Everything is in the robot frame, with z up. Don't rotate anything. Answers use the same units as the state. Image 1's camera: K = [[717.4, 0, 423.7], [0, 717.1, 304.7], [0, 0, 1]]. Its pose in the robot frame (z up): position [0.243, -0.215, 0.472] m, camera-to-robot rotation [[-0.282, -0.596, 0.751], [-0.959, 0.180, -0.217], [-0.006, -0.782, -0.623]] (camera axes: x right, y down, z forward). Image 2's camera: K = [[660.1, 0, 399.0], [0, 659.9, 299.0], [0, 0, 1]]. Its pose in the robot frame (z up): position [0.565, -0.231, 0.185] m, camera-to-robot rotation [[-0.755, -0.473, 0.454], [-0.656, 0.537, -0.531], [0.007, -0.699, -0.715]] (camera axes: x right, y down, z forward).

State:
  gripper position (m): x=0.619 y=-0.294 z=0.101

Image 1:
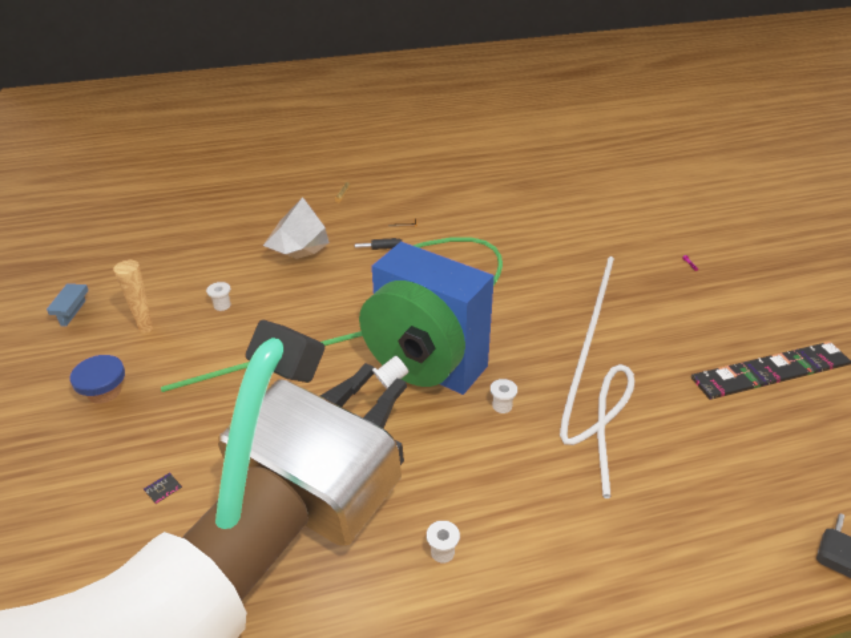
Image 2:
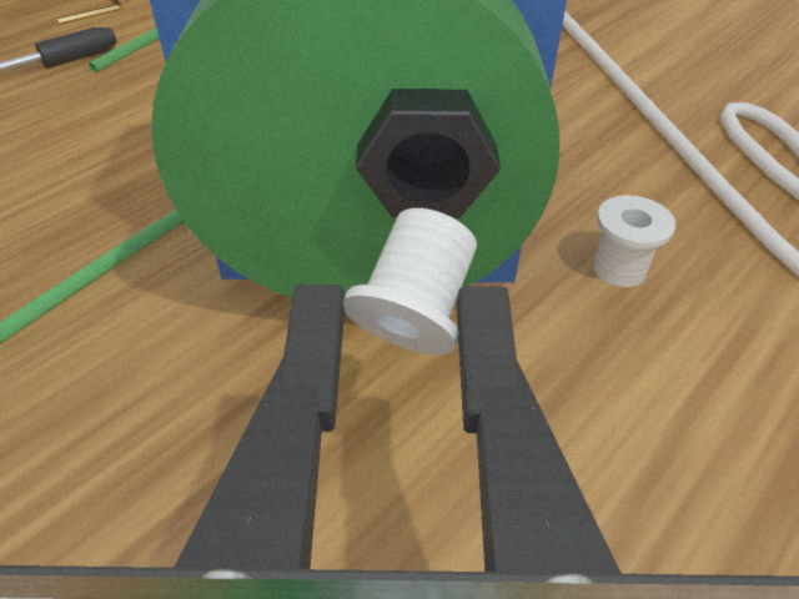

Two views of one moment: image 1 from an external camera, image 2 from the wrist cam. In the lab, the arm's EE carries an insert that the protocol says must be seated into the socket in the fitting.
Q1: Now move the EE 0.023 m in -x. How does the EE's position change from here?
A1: x=-0.023 y=0.000 z=0.000
